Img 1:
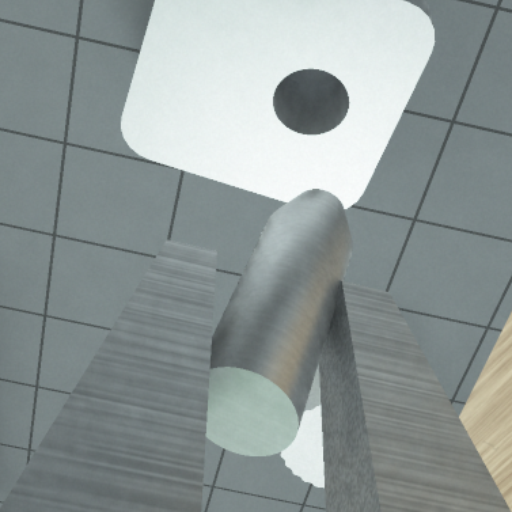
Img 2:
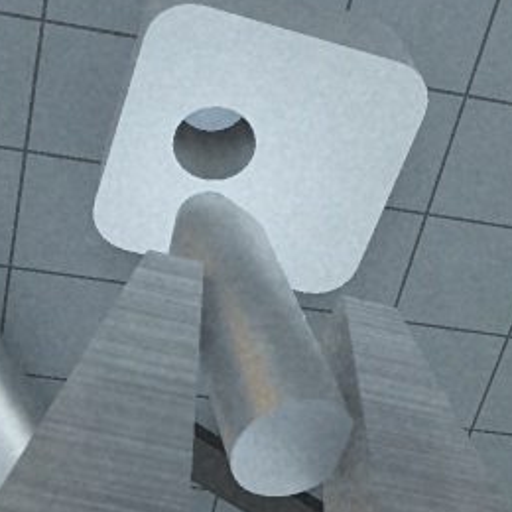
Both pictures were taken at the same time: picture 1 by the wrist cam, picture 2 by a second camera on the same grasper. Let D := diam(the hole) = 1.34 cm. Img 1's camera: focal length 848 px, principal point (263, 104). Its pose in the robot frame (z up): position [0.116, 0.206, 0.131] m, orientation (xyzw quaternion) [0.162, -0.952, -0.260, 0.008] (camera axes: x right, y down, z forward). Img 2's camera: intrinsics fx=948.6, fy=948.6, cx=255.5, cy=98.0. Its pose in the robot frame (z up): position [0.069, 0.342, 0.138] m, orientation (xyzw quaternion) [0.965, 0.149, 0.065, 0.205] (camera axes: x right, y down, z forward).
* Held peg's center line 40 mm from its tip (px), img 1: (242, 410)
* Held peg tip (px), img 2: (204, 216)

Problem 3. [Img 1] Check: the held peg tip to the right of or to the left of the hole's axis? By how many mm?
Right, 2 mm

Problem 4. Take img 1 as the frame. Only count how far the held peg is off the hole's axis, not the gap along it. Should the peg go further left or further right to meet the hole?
left

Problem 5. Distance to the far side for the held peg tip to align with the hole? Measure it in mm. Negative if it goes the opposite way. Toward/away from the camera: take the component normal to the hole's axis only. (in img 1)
-3
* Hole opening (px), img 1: (310, 102)
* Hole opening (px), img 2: (214, 144)
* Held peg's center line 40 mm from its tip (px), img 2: (293, 445)
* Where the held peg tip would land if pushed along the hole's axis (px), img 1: (321, 118)
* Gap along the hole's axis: 27 mm

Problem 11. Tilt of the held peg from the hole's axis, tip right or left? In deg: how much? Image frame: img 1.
Right, 11°

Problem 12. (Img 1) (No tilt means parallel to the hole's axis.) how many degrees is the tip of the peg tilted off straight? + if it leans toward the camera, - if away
-3°
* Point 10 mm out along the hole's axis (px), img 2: (216, 174)
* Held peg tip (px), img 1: (319, 211)
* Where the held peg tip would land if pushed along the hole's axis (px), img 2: (202, 126)
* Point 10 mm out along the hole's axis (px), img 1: (309, 132)
